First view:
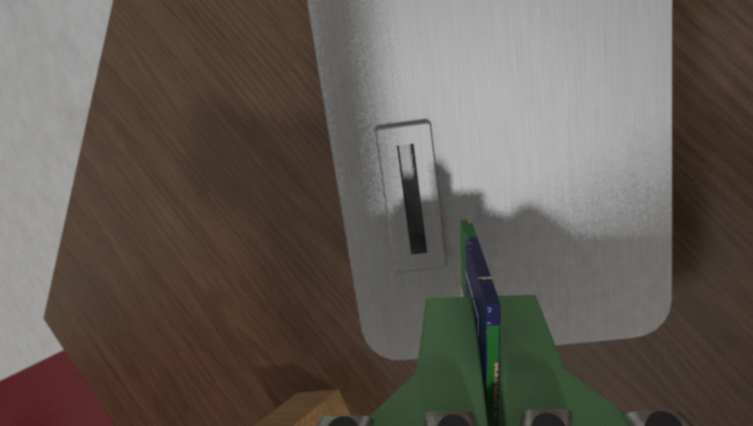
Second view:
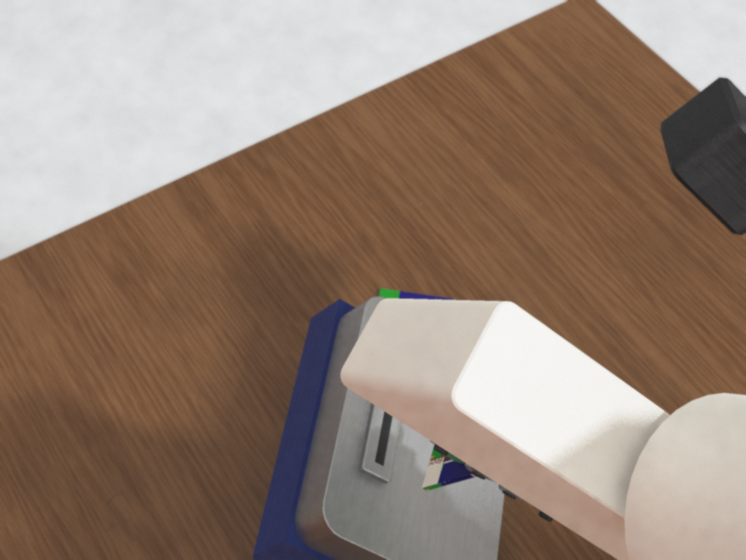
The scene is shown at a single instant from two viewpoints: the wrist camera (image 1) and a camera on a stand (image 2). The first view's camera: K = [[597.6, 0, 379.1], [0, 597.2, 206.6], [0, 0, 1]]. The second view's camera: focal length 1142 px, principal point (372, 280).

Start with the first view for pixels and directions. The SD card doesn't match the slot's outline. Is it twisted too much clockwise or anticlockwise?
clockwise
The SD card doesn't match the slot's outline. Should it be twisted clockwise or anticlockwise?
anticlockwise
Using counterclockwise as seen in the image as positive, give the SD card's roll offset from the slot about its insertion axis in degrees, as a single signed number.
-5
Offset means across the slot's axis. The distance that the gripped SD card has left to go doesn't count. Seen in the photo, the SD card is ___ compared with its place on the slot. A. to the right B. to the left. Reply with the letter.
A
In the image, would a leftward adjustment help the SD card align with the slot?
Yes
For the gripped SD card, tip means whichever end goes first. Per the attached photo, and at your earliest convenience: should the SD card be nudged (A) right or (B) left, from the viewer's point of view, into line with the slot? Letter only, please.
B
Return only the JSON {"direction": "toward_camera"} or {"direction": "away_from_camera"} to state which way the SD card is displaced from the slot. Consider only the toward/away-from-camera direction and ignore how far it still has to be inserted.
{"direction": "away_from_camera"}
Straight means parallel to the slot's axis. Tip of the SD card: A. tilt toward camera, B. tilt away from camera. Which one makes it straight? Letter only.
B
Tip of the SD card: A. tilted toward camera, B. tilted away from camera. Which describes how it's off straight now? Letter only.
A
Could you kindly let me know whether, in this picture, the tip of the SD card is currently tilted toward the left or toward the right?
The tip is tilted toward the left.
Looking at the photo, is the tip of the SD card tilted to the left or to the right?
To the left.
